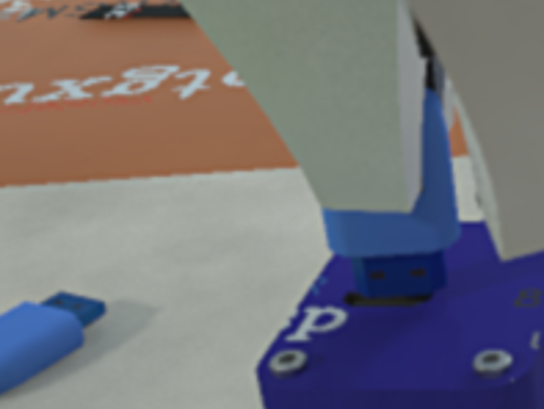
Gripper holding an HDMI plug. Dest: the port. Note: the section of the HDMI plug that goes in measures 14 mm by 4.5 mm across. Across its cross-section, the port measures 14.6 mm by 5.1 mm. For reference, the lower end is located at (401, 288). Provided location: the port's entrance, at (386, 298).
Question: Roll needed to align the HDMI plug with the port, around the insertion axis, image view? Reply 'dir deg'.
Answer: cw 10.2
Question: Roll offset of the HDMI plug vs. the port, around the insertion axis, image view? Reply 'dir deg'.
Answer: ccw 10.2
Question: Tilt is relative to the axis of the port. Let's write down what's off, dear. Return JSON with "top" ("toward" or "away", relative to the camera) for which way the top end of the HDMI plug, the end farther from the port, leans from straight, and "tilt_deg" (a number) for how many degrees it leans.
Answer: {"top": "toward", "tilt_deg": 8.0}
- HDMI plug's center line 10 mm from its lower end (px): (393, 234)
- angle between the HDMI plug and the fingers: 0.0 degrees
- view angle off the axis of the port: 63.3 degrees
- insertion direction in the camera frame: [0.11, 0.92, 0.37]
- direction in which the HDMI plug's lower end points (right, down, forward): [0.08, 0.87, 0.49]
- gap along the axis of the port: 2.3 mm
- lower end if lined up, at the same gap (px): (384, 285)
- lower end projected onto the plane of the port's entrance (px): (404, 301)
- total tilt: 8.0 degrees
